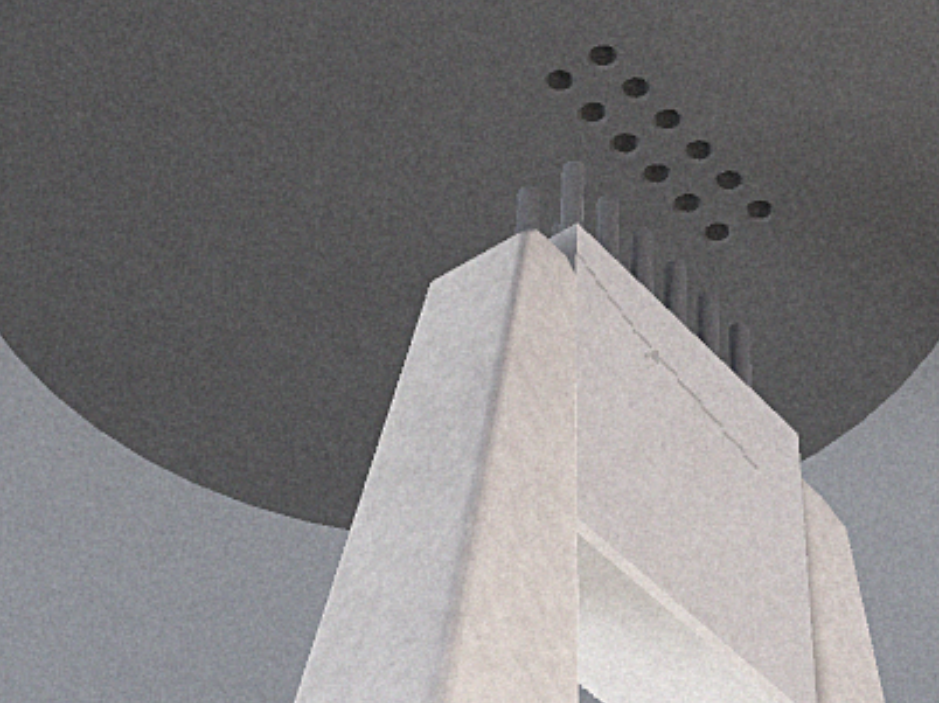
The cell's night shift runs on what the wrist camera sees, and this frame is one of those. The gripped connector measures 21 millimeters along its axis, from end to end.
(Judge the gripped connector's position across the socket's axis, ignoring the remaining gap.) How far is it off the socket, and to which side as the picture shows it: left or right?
1.4 mm to the left
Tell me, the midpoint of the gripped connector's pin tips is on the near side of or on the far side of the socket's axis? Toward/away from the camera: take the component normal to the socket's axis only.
Far side
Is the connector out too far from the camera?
Yes
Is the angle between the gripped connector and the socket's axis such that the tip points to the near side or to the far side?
Far side
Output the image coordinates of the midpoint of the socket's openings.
x=662, y=148
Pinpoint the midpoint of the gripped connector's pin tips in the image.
x=636, y=263
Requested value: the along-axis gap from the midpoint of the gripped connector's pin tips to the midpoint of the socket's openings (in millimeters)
6.6 mm
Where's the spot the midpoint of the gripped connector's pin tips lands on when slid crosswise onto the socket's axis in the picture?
x=666, y=248
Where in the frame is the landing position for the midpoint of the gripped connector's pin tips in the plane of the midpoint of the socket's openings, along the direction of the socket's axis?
x=634, y=163
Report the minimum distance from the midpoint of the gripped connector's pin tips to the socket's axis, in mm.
1.7 mm
